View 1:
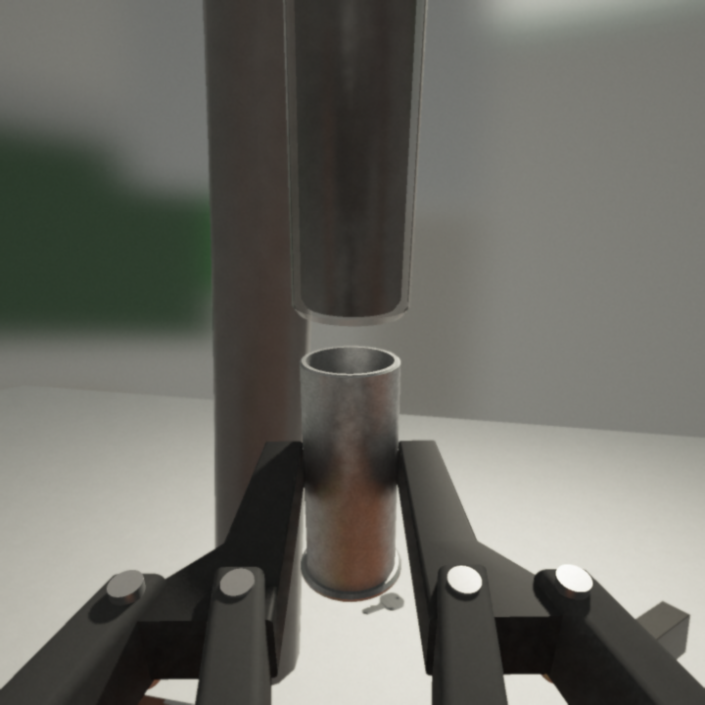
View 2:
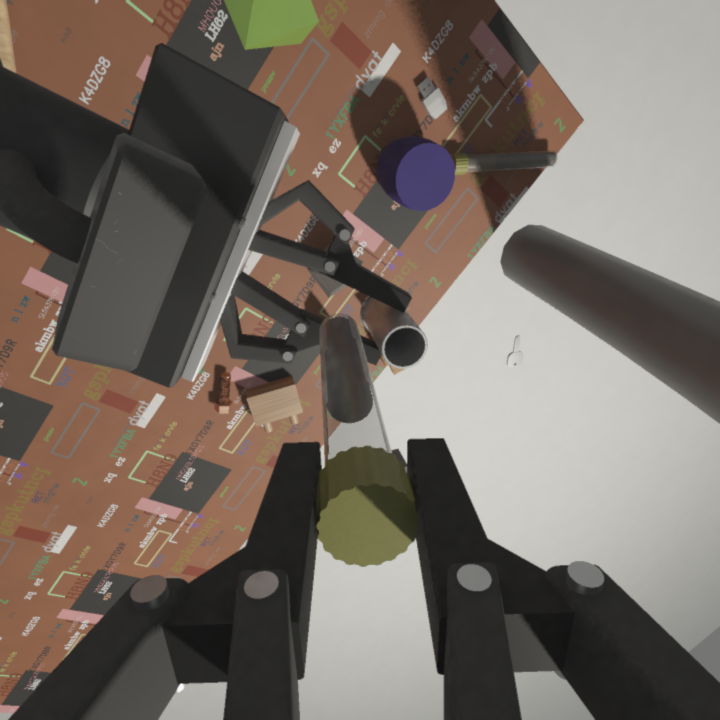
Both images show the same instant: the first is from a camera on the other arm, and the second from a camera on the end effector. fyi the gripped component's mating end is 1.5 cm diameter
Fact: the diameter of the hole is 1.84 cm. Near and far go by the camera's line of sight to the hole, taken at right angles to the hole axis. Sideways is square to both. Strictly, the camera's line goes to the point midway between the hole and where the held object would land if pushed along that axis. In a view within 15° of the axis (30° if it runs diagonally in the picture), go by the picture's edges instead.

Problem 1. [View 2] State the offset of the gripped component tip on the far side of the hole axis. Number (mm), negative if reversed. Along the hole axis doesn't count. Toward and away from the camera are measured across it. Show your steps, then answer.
View 2: tip at (338, 331), hole at (404, 347)
View 1: tip at (350, 311), hole at (350, 359)
Let g be the gap along the axis, d the offset away from view 2's camera, and s the offset to the right in view 2
s ≈ -20.9 mm
In view 2 it looks -19.0 mm out along the axis: 0.43 g + 0.9 d + 0.1 s = -19.0
In view 1 it looks 6.2 mm out along the axis: 0.95 g + 0.24 d + 0.18 s = 6.2
Solving: g = 17.3 mm, d = -27.1 mm
=> -27.1
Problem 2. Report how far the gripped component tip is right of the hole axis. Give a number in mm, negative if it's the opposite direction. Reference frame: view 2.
-20.9
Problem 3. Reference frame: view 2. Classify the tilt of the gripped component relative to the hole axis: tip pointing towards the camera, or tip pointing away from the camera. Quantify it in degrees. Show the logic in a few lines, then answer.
If it were straight, the gripped component would be seen about 20° from end-on
It's seen about 19° from end-on
Its tail end leans 20 - 19 = 1° towards the camera, so its tip points away from the camera
=> 1 degree away
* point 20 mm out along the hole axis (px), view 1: (349, 261)
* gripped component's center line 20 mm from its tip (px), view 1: (353, 140)
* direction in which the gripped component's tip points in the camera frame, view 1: [-0.02, 0.94, 0.35]
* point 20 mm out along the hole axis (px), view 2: (416, 365)
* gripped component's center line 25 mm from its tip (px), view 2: (342, 355)
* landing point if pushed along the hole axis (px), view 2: (334, 317)
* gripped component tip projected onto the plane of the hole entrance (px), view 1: (351, 432)
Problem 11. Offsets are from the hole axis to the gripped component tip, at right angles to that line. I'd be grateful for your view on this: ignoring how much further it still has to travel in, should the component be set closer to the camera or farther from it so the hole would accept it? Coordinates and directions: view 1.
farther
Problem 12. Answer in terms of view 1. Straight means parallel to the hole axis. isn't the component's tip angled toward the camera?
no
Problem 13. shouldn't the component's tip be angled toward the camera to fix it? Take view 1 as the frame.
yes
